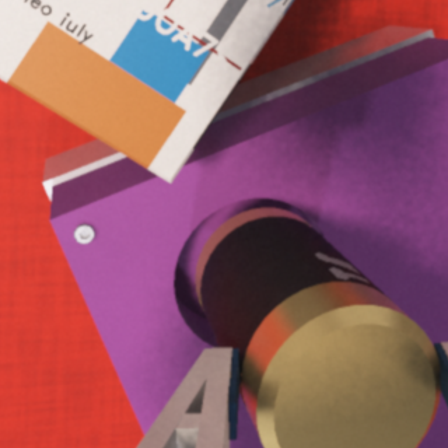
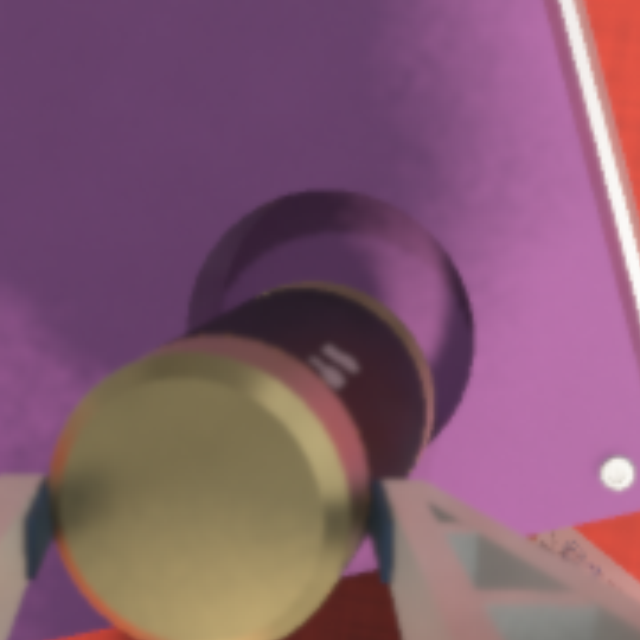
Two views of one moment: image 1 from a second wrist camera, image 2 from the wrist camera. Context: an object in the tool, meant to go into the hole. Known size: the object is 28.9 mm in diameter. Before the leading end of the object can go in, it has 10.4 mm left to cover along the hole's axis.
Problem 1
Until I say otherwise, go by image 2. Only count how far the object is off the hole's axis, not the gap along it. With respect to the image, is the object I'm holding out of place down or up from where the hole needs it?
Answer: down
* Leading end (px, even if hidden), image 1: (260,270)
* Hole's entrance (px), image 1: (255,277)
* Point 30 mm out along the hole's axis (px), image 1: (292,332)
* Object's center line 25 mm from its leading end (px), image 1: (294,317)
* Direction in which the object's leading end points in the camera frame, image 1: [-0.26, -0.16, 0.95]
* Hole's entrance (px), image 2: (327,338)
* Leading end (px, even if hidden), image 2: (319,397)
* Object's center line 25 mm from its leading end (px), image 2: (270,440)
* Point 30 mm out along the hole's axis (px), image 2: (271,380)
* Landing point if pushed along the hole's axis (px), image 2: (336,381)
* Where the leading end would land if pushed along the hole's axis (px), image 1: (248,254)
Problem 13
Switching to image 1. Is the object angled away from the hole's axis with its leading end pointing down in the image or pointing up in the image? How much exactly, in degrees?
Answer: 0°
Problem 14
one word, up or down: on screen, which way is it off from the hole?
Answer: up
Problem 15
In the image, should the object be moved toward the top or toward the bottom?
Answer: Bottom
